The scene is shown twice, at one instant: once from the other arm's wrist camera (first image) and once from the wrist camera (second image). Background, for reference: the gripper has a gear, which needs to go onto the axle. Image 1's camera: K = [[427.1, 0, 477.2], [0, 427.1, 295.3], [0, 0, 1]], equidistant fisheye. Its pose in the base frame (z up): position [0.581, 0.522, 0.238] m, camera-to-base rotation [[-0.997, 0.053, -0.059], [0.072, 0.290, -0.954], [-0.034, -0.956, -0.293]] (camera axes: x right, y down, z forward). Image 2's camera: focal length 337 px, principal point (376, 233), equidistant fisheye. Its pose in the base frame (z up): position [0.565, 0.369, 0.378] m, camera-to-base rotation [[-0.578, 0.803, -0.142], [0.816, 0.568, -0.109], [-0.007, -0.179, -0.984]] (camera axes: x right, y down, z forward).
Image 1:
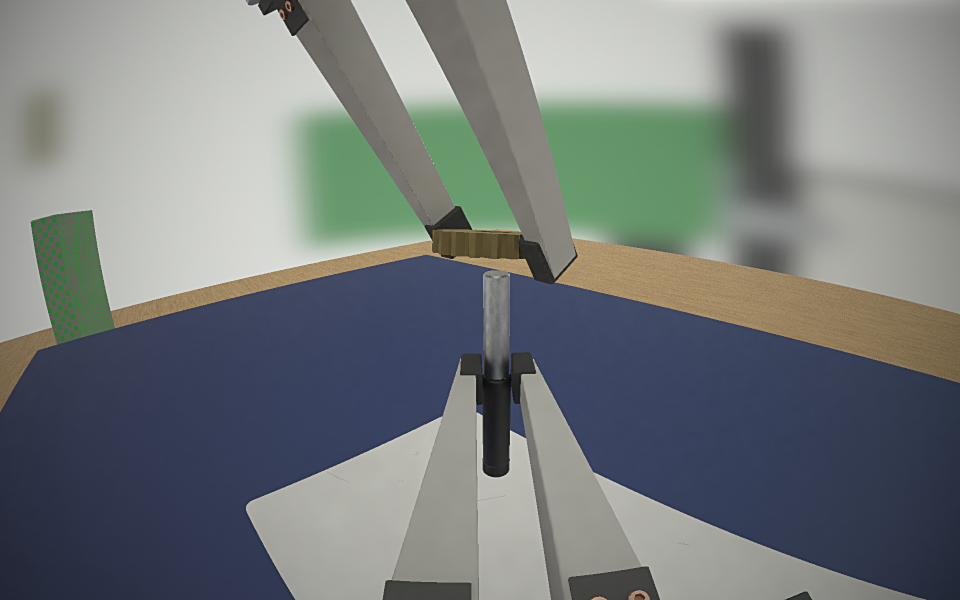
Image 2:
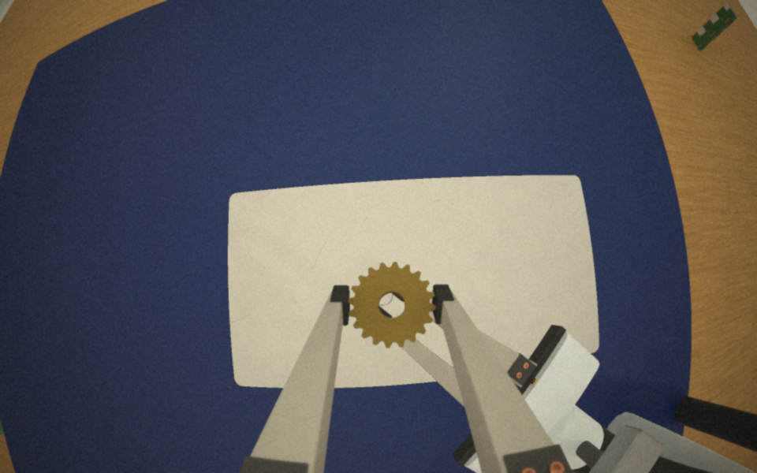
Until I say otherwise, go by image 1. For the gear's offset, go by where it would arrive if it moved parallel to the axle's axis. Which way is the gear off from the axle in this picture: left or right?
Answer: left
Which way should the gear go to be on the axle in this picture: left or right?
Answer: right
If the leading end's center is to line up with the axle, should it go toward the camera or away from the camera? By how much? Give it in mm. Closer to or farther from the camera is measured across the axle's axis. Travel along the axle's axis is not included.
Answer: Away, 6.2 mm
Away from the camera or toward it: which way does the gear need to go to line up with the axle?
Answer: away
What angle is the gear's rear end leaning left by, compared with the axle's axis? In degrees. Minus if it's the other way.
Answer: -2.7
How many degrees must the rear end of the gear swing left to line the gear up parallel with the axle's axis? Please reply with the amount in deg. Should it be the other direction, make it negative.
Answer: 2.7
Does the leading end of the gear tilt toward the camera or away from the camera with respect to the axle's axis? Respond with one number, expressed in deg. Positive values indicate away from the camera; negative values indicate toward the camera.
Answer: -6.7
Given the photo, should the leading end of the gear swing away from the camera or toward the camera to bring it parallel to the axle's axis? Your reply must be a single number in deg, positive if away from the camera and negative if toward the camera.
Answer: 6.7
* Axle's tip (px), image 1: (496, 273)
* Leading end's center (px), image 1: (493, 253)
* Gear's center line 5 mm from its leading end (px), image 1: (493, 238)
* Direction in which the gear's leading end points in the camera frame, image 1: [-0.04, 0.98, 0.18]
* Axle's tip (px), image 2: (383, 296)
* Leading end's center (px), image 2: (391, 305)
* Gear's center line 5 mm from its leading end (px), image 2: (391, 304)
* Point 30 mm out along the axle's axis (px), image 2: (385, 295)
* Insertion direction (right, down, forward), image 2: [0.00, 0.19, 0.98]
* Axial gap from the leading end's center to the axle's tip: 8.5 mm
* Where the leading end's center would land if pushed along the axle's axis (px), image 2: (391, 305)
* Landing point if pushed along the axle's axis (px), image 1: (493, 277)
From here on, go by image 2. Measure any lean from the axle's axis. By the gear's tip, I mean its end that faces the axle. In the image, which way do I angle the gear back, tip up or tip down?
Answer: Tip up
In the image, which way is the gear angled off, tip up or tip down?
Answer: Tip down
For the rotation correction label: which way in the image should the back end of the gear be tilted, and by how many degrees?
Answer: Right, 3.1°
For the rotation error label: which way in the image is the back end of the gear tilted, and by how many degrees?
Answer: Left, 3.1°
